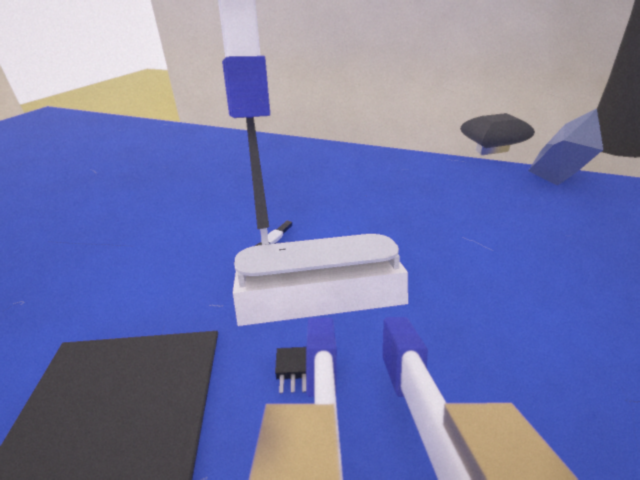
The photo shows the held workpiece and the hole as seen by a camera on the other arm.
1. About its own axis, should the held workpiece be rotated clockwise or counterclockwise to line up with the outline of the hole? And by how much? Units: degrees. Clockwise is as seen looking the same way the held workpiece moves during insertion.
Unclear from this view: probably between 43° clockwise and 28° counterclockwise. I'd look again from closer, or from another side.
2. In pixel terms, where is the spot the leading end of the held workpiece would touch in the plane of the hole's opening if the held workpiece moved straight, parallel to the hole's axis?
(266, 251)
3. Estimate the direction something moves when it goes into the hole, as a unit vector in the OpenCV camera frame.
[0.05, 0.91, 0.40]
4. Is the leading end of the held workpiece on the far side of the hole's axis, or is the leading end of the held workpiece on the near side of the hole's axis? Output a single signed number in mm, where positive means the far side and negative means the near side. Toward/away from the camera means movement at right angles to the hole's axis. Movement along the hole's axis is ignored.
-0.1
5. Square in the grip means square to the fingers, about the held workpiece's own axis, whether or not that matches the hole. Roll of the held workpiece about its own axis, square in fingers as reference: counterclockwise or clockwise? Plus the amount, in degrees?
Hard to tell from this view: somewhere between 7° clockwise and 63° counterclockwise. A closer look or another angle would help.
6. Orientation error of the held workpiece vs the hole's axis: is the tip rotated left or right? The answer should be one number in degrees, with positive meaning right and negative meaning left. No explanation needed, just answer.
0
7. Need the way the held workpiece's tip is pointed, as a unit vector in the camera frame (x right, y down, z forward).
[0.05, 0.92, 0.40]
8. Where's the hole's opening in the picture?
(282, 249)
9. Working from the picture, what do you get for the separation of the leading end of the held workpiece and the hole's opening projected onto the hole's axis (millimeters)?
4.5
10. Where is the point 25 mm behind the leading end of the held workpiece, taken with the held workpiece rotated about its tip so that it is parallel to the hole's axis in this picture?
(260, 202)
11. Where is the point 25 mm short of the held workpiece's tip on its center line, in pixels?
(260, 202)
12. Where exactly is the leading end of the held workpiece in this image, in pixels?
(265, 244)
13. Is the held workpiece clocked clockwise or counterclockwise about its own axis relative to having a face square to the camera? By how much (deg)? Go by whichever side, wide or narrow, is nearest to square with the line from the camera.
Unclear from this view: somewhere between 18° clockwise and 53° counterclockwise. A closer look or another angle would help.
